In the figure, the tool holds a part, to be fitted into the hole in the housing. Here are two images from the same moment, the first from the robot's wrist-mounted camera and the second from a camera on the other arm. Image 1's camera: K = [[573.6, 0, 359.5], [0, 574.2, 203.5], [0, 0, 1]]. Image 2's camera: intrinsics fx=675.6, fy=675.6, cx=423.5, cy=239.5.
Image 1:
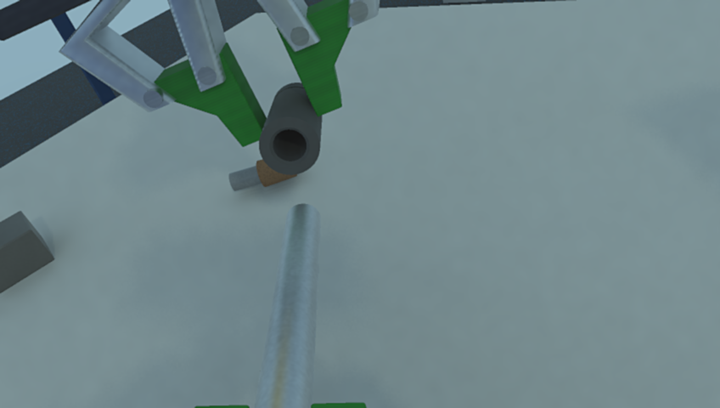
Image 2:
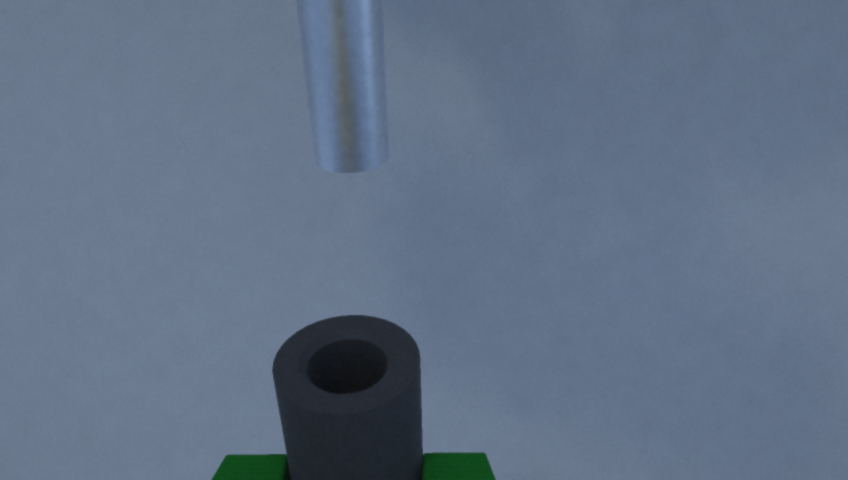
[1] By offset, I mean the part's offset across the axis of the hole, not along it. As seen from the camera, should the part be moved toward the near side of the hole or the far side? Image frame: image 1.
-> near
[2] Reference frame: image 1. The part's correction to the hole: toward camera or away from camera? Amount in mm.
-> Toward camera, 10 mm.
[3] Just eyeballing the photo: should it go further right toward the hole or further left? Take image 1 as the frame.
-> It should go further left.
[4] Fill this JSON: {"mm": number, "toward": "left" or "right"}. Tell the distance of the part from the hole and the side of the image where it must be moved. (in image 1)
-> {"mm": 6, "toward": "left"}
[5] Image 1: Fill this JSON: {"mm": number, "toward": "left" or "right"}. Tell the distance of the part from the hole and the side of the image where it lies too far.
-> {"mm": 6, "toward": "right"}
